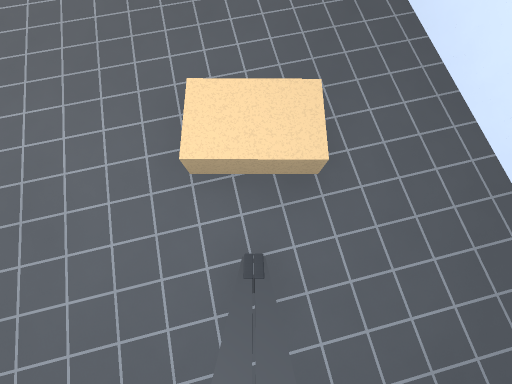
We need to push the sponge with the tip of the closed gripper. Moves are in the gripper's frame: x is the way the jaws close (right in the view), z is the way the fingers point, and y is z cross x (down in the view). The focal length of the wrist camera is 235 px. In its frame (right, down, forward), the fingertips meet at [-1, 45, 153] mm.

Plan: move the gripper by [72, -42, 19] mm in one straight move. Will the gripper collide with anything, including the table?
No

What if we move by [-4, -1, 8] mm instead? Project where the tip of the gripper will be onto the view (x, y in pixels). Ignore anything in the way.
[247, 251]

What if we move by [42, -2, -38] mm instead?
[335, 316]

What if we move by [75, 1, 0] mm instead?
[368, 262]
